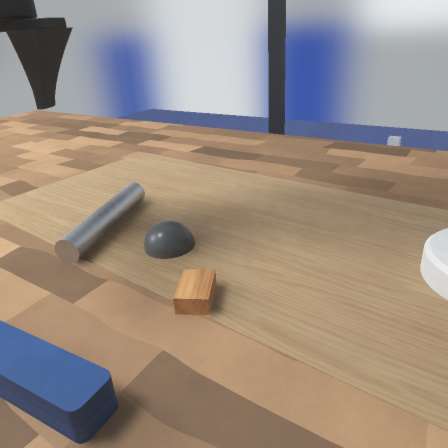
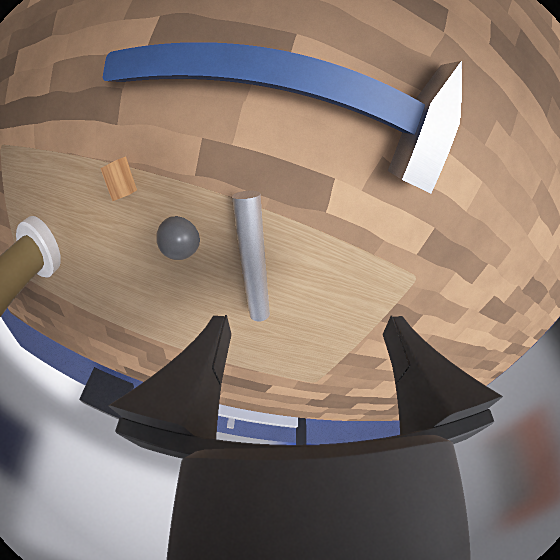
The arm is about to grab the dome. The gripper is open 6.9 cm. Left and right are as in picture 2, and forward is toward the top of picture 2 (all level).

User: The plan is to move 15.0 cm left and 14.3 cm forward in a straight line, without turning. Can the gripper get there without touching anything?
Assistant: Yes.
